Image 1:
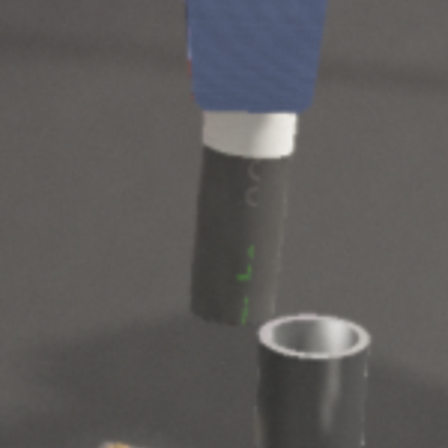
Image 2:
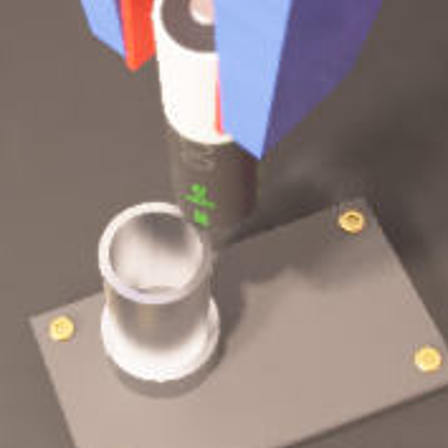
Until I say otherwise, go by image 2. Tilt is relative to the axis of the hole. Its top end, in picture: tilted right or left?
left

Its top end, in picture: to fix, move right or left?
right

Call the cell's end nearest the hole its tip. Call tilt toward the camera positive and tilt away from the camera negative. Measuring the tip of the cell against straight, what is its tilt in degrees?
-3°

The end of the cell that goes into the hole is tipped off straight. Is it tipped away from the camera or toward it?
away

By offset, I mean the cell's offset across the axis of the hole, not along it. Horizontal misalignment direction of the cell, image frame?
right

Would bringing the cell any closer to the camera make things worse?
No
